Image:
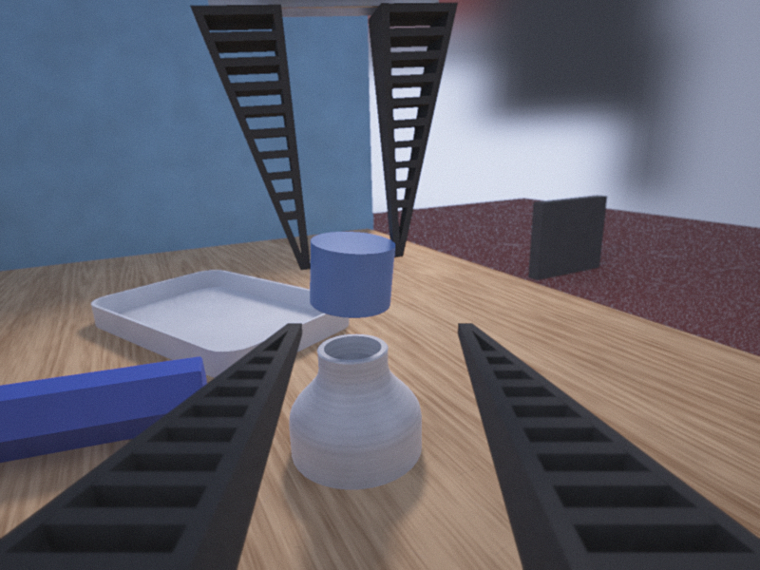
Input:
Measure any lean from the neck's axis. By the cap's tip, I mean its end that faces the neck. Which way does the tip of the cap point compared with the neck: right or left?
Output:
Left
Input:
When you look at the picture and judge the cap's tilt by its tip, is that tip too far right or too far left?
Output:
The tip is too far left.
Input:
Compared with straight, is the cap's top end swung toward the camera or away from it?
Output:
The top end is swung toward the camera.
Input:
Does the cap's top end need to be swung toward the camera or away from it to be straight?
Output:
The top end needs to be swung away from the camera.
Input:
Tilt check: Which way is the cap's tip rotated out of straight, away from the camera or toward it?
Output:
The tip is rotated 3° away from the camera.
